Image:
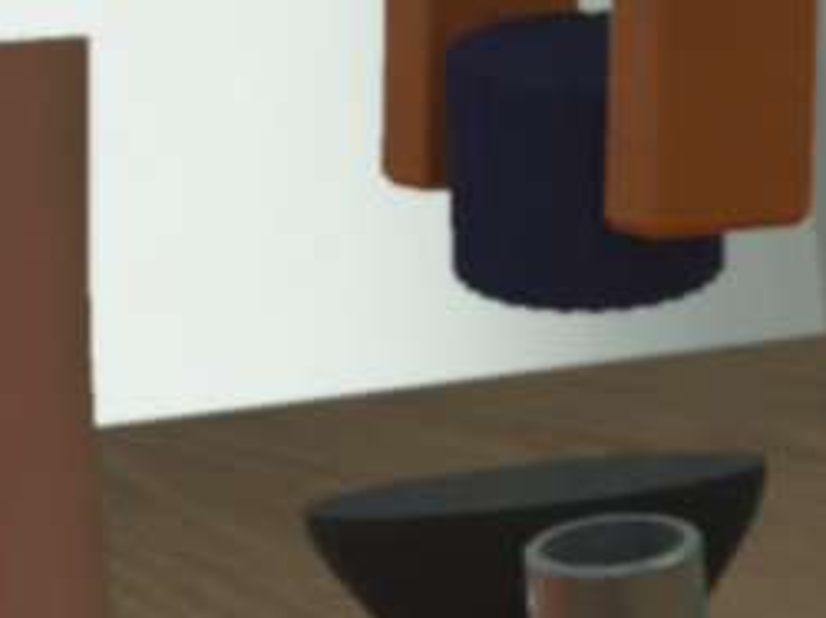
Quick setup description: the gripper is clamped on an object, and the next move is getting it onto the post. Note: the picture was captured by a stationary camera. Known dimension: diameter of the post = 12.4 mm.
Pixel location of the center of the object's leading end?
(588, 264)

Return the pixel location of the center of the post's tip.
(612, 542)

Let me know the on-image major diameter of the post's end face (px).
176

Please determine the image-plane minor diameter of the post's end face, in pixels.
56

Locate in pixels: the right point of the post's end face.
(700, 533)

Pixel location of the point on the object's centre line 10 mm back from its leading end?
(585, 127)

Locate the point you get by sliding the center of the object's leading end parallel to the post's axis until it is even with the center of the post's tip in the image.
(614, 542)

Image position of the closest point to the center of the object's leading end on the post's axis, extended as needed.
(586, 265)

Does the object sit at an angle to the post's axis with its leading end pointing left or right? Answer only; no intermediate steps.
Left

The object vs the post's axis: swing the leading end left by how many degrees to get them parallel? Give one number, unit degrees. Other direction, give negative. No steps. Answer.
-4.0

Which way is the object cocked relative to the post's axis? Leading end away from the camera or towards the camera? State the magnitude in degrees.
6.2° away

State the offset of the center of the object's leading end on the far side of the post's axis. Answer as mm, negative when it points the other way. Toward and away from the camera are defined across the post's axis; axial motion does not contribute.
0

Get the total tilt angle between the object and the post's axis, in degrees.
7.4
